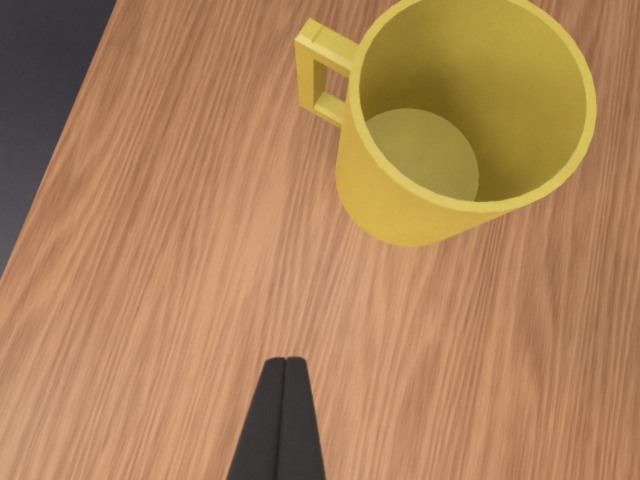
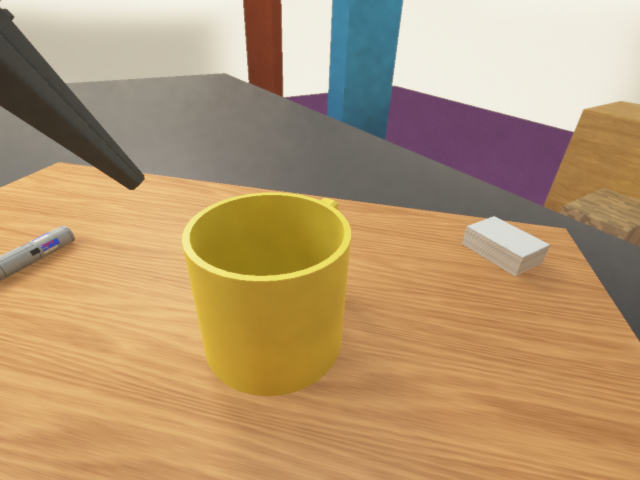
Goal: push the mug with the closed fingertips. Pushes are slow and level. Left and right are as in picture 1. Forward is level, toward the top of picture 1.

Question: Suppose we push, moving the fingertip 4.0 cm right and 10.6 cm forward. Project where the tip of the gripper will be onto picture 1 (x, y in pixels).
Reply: (399, 67)

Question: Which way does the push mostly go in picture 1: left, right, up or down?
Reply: up

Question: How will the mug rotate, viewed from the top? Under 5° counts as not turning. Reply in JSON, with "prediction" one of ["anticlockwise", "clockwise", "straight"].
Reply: {"prediction": "clockwise"}

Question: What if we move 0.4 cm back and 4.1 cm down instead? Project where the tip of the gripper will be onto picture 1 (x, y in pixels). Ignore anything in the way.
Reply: (294, 355)

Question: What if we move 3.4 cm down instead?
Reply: (293, 347)

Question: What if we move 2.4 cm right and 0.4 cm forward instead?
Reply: (359, 350)
